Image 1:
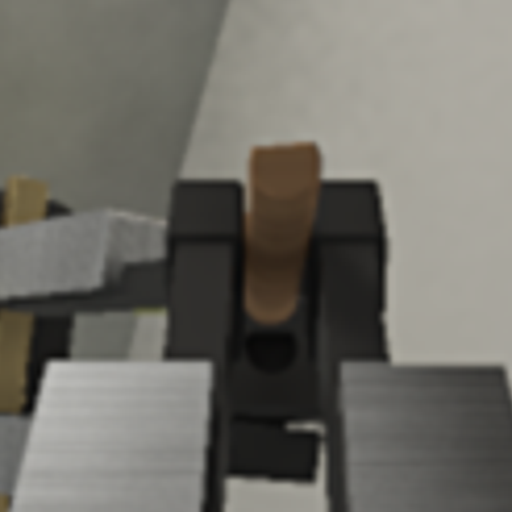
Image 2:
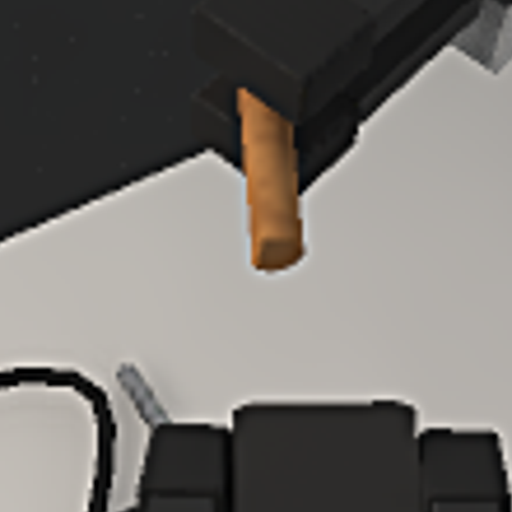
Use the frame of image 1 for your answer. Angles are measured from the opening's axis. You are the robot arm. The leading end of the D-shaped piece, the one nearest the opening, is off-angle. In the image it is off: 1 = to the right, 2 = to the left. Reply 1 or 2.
2
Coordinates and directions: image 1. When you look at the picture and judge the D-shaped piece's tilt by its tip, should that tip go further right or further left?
The tip should go further right.
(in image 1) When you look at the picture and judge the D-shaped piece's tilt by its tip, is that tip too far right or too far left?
The tip is too far left.
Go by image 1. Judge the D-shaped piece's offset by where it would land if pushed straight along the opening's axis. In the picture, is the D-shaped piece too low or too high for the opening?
It's too high in the picture.
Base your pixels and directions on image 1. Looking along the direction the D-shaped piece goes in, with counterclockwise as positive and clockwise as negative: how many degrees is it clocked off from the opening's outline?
9°
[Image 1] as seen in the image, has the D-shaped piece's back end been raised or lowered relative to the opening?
it's been raised.
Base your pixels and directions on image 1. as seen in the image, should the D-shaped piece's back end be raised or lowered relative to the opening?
it should be lowered.
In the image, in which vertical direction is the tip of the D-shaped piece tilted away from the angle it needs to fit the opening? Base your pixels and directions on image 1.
Down
